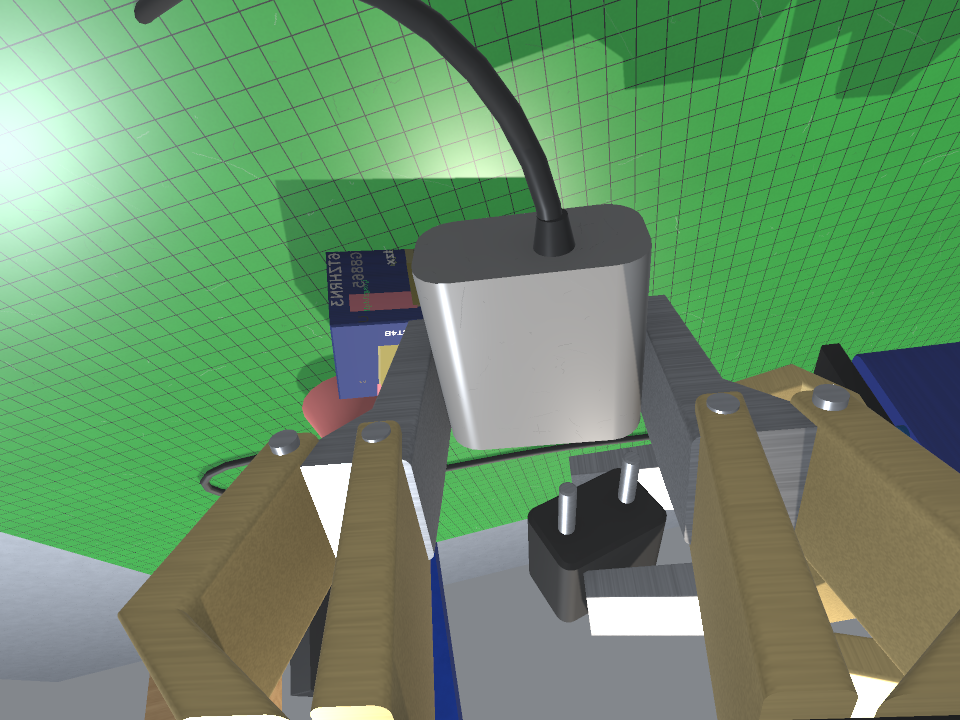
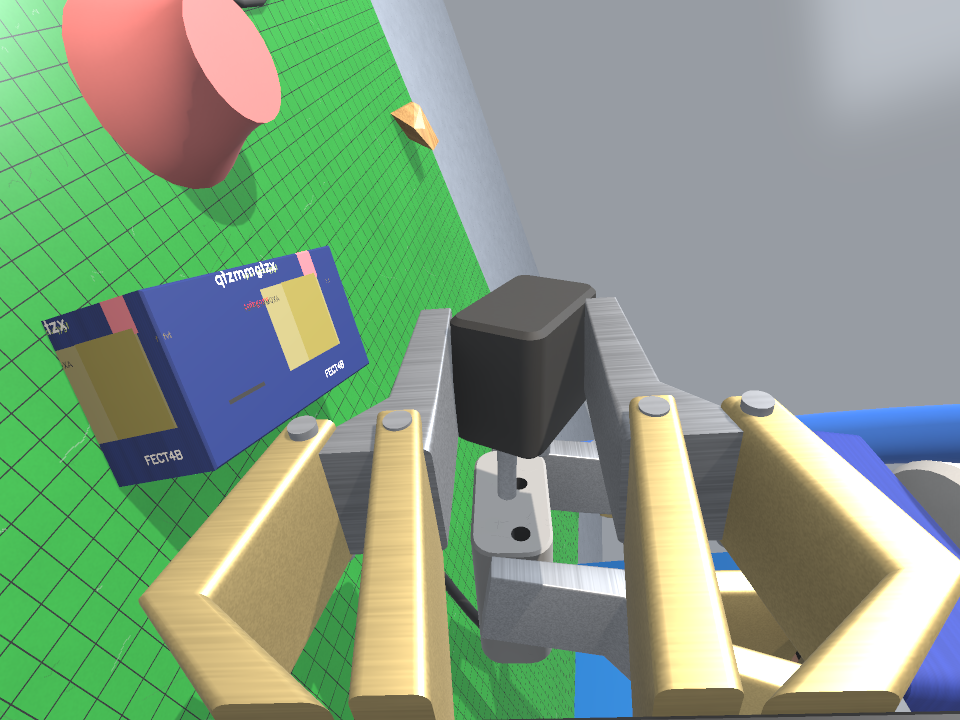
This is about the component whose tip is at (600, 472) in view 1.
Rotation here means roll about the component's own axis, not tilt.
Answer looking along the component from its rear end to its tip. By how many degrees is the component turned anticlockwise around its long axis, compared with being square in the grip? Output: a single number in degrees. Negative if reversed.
-28
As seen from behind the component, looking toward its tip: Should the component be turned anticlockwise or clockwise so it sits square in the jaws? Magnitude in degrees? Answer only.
Anticlockwise, 28°
